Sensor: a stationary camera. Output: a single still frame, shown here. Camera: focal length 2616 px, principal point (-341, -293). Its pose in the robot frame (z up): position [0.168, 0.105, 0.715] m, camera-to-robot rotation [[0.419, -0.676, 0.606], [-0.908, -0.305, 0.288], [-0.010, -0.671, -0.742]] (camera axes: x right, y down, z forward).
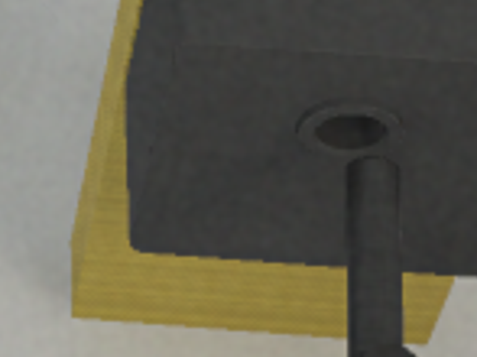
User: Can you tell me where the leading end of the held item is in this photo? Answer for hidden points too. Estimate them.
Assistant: (372, 167)
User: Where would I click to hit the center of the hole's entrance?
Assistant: (350, 135)
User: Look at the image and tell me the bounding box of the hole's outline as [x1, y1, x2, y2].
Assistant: [316, 116, 384, 153]
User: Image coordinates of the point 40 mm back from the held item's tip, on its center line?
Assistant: (375, 326)
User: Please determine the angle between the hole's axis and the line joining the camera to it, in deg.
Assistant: 57.0°
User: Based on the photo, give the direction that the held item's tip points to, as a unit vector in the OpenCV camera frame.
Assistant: [0.15, -0.78, 0.60]
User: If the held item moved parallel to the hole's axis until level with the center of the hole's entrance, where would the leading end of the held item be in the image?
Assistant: (368, 128)
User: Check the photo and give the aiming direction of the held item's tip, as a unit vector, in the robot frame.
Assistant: [0.96, 0.27, 0.08]
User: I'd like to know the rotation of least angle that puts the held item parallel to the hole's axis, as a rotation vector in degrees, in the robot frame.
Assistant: [-1, 4, 4]
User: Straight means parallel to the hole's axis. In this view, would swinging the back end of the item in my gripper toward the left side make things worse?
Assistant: Yes
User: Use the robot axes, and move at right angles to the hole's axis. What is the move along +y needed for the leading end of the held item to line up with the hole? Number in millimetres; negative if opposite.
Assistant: 3.4
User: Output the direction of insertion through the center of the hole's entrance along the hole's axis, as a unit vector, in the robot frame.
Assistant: [0.94, 0.33, 0.00]
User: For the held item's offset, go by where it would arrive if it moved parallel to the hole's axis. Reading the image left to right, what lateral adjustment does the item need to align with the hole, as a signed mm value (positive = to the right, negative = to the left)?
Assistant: -4.3 mm
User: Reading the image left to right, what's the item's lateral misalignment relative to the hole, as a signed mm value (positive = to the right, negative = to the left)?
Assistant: +4.3 mm
